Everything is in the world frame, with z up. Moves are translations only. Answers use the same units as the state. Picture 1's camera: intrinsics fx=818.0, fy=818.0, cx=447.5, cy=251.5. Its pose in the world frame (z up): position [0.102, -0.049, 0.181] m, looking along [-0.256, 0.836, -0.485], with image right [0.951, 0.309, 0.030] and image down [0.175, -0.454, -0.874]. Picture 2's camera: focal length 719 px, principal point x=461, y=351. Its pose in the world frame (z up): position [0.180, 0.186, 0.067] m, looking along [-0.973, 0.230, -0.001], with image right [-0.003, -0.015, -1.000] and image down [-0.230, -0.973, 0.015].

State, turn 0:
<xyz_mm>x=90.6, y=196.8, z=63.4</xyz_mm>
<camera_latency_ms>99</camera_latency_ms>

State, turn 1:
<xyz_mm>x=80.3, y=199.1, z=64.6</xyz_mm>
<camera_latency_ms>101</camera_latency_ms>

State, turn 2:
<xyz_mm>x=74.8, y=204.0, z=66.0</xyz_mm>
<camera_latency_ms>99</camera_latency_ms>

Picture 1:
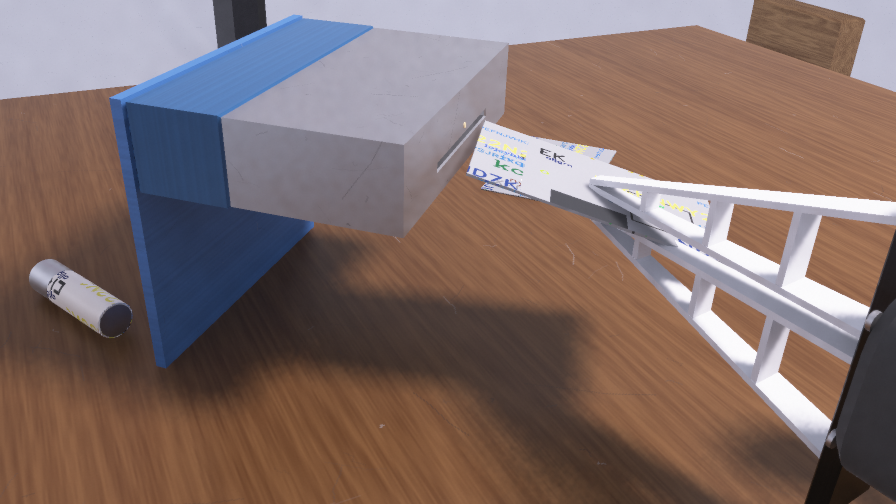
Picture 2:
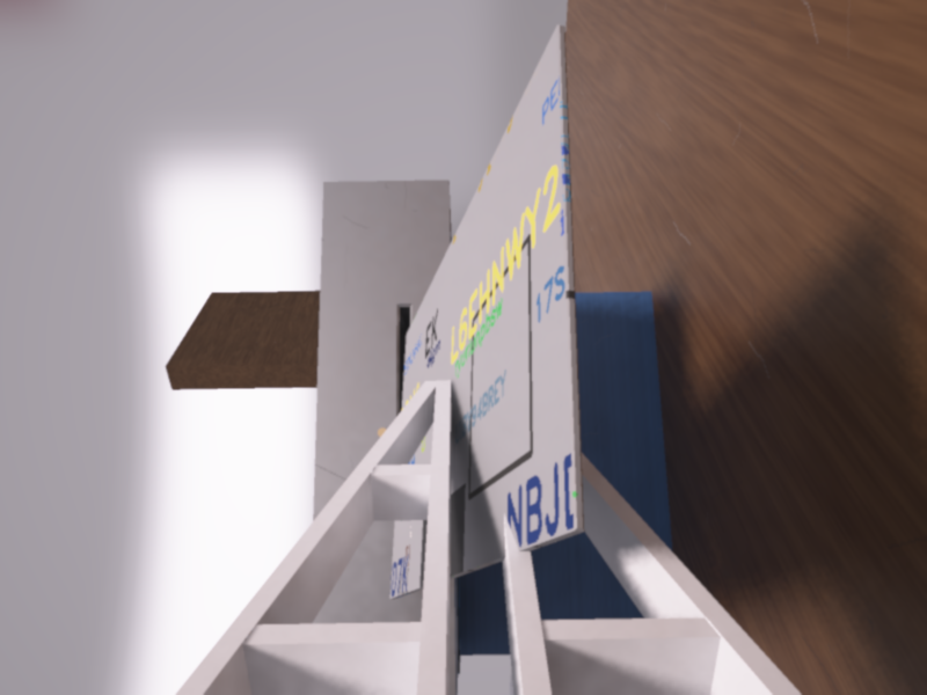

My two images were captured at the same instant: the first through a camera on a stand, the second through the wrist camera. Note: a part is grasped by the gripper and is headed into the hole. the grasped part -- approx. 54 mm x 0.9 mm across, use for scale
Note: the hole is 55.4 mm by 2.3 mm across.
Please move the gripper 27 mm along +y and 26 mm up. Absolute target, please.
x=74.8, y=231.0, z=92.0
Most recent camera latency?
99 ms
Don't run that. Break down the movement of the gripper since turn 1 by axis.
x=-5.5, y=4.9, z=1.4
